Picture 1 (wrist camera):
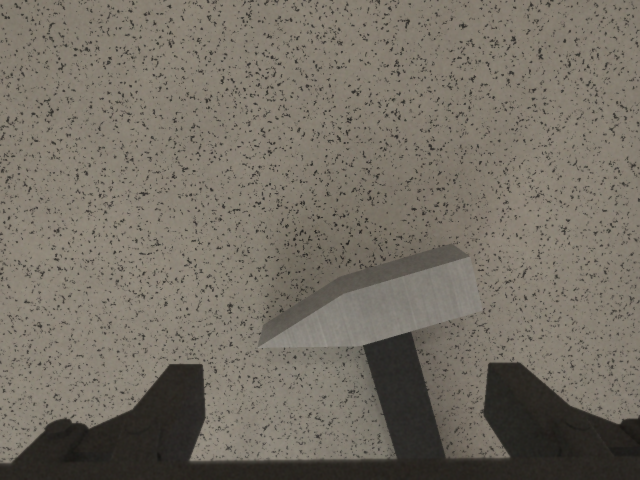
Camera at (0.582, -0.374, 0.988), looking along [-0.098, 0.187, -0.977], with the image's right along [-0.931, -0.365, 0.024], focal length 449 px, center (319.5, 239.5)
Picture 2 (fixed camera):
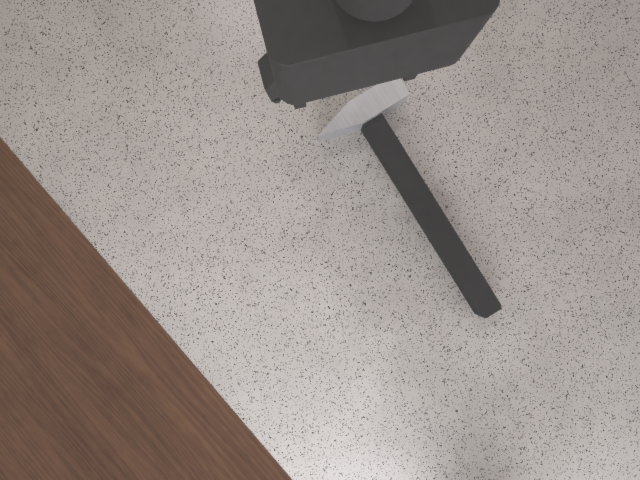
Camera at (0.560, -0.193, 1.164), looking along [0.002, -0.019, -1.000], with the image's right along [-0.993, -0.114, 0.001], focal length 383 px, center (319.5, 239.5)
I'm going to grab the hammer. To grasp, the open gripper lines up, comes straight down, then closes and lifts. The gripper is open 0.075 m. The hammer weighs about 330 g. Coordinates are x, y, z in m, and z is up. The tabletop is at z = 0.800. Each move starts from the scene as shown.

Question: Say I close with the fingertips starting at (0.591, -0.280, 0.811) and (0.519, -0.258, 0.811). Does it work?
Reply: No

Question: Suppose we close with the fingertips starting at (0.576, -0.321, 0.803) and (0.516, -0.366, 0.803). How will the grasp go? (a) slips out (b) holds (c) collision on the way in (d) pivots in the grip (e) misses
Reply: e

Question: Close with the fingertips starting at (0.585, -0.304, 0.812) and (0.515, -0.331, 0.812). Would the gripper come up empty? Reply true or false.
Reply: true

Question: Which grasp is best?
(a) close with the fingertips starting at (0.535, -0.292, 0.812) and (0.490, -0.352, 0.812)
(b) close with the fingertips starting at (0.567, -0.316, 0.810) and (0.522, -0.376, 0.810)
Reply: (a)

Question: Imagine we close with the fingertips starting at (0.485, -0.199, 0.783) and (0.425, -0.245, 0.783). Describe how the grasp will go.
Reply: A finger hits the table on the way in.
